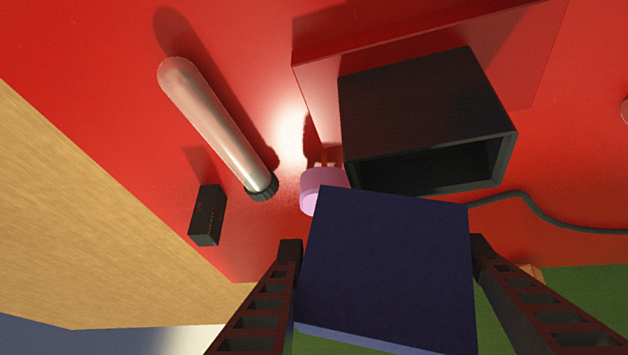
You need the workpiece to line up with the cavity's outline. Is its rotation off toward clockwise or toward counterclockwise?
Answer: It's off toward clockwise.

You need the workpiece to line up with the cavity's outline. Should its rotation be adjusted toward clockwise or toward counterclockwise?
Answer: It should be adjusted toward counterclockwise.

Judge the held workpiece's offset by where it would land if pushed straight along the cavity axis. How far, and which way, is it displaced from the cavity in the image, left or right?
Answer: 19.3 mm left

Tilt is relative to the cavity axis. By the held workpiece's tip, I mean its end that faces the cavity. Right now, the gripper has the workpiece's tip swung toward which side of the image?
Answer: Right

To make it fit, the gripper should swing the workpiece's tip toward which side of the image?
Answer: Left

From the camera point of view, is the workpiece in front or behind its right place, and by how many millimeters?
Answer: Behind, 2.2 mm
